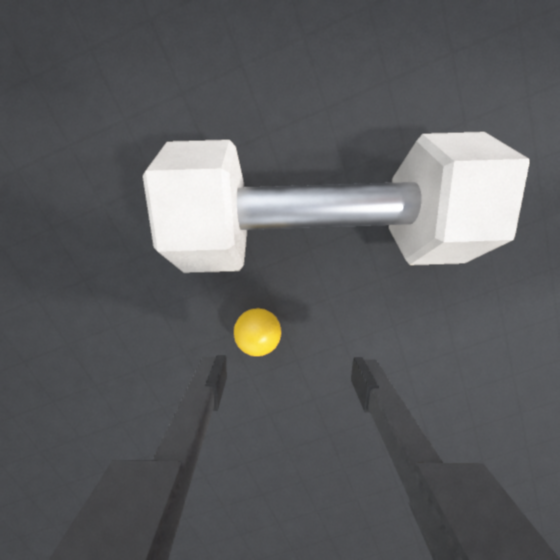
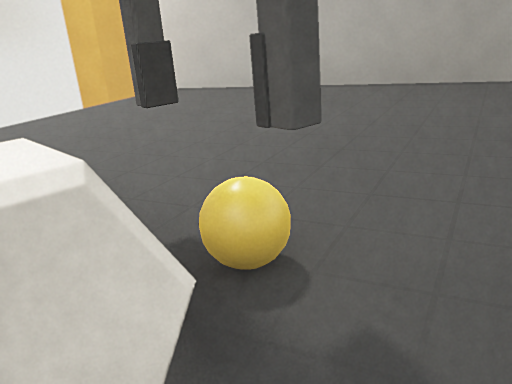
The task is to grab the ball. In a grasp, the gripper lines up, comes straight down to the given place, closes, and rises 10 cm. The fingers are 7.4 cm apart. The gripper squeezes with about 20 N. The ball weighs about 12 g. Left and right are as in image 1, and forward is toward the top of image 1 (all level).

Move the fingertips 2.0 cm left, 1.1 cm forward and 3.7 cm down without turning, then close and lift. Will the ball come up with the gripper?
Yes.

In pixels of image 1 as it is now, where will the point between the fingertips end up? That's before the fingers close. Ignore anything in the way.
(259, 324)

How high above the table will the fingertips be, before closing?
1.8 cm

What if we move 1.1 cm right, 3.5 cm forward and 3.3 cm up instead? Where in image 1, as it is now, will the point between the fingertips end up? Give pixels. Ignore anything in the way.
(318, 340)

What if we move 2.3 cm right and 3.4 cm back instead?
(326, 415)

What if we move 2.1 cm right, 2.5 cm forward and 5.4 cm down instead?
(314, 297)

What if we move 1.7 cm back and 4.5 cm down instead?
(286, 353)
